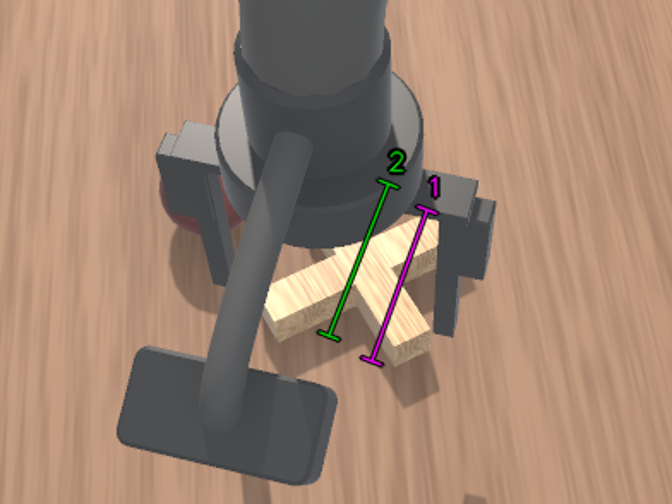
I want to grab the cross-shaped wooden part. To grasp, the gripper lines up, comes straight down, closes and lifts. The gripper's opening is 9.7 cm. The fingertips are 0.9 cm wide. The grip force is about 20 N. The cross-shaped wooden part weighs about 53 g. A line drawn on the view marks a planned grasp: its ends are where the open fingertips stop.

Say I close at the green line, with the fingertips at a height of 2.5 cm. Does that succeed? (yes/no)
no
